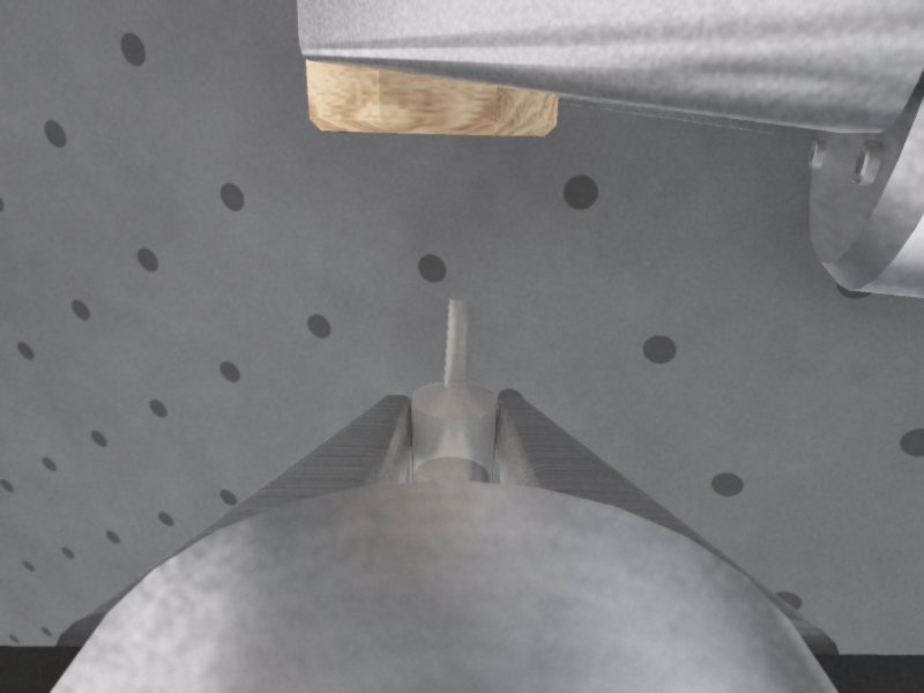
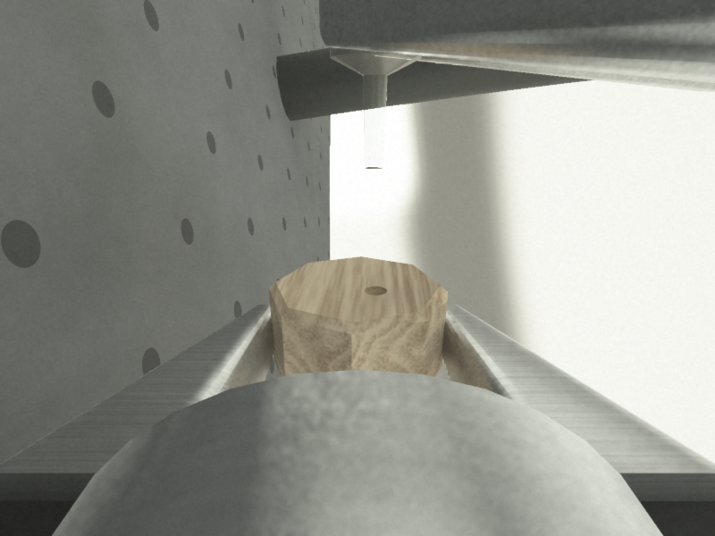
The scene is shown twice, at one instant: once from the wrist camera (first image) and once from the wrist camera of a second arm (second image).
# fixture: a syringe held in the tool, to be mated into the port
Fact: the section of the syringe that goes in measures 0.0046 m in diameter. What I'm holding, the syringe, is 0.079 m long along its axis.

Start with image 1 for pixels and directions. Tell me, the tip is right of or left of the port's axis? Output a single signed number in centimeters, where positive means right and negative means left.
0.29
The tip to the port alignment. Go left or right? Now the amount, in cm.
0.29 cm left
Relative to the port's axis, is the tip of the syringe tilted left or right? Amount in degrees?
1° right
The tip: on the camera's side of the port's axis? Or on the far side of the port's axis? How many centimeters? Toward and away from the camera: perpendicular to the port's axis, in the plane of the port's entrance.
0.02 cm to the camera's side
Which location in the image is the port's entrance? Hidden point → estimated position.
(445, 133)
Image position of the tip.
(459, 298)
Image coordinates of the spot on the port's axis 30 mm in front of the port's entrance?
(443, 309)
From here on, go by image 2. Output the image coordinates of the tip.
(373, 168)
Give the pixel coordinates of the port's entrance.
(375, 290)
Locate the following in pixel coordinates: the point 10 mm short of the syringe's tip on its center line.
(374, 115)
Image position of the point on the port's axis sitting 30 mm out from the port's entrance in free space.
(377, 155)
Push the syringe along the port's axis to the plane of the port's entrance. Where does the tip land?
(372, 295)
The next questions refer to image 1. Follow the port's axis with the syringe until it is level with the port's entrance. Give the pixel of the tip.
(463, 133)
